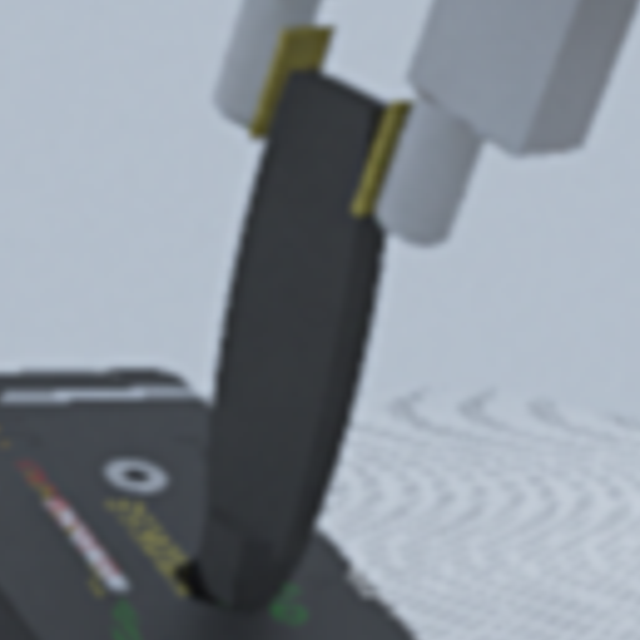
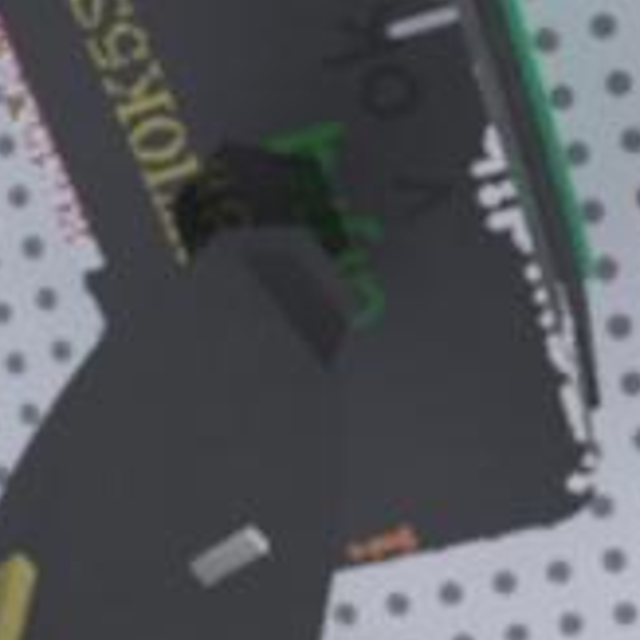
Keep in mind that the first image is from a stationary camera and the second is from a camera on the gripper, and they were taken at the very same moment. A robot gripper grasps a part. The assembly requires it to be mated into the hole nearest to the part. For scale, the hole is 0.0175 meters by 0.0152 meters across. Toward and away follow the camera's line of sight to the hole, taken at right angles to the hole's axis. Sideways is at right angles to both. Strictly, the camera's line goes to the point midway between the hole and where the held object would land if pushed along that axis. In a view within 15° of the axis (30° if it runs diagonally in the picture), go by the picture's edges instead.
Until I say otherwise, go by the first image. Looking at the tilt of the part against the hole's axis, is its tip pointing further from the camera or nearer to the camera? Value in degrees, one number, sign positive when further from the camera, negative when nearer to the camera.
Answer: -3
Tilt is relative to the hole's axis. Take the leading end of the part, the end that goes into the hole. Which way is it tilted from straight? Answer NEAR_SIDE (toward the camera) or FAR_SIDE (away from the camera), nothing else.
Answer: NEAR_SIDE
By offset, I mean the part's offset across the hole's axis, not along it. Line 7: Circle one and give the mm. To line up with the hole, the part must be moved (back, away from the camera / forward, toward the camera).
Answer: Back, away from the camera, 4.4 mm
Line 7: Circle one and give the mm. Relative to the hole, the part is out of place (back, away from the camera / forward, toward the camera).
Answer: Forward, toward the camera, 4.4 mm
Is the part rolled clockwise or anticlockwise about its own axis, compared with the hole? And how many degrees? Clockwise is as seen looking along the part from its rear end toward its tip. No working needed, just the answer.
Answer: 17° anticlockwise
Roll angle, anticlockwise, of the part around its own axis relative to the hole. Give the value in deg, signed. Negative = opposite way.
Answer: +17
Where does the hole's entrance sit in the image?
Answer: (226, 582)
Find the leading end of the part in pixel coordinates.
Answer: (242, 595)
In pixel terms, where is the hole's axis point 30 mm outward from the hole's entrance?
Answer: (261, 400)
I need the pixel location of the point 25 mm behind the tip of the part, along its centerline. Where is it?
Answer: (273, 440)
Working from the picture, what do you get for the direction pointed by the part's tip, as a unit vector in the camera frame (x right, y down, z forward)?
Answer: [-0.20, 0.83, 0.52]
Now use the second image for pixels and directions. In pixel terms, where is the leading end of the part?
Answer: (278, 277)
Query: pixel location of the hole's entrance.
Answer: (258, 225)
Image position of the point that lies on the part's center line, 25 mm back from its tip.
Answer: (233, 394)
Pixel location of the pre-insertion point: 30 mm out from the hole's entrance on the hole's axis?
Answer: (193, 374)
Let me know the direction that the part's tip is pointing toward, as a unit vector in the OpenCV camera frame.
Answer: [0.11, -0.50, 0.86]
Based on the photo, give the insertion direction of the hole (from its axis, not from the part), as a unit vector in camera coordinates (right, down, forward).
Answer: [0.12, -0.54, 0.83]
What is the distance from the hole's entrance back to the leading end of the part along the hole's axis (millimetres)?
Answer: 0.8
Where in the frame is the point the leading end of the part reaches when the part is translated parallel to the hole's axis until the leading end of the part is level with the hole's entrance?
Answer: (279, 274)
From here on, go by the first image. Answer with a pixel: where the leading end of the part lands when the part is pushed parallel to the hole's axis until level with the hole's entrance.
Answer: (241, 600)
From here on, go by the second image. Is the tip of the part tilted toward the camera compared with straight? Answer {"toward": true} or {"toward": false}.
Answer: {"toward": false}
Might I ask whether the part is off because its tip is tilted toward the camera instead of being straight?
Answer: No
